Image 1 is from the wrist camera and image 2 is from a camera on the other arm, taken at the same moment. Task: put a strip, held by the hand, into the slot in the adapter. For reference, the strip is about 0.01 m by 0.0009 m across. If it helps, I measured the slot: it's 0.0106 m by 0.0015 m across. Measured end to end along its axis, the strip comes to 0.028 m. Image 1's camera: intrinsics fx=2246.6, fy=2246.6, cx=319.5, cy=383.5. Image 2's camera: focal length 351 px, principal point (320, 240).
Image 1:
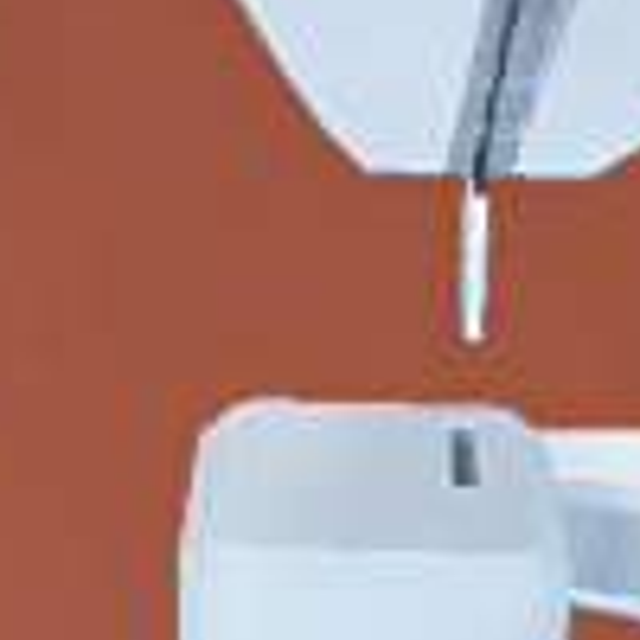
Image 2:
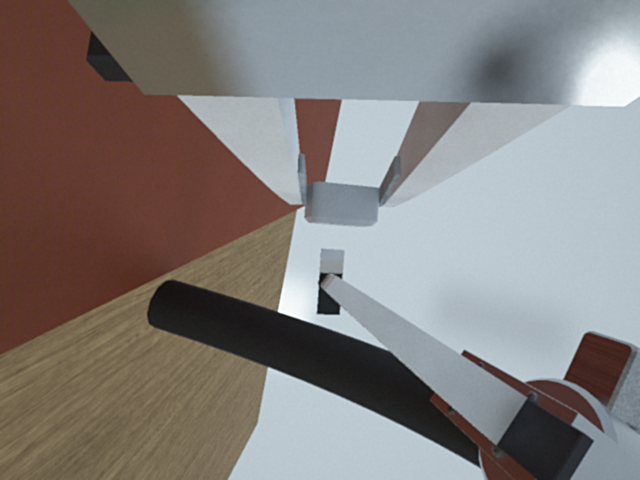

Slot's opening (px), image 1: (462, 453)
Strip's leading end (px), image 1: (470, 313)
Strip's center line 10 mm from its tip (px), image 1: (477, 174)
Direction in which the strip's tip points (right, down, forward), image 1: [-0.02, 0.92, 0.38]
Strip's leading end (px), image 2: (332, 249)
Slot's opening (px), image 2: (334, 223)
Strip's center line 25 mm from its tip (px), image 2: (328, 308)
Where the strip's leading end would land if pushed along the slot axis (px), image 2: (334, 223)
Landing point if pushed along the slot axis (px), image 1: (462, 453)
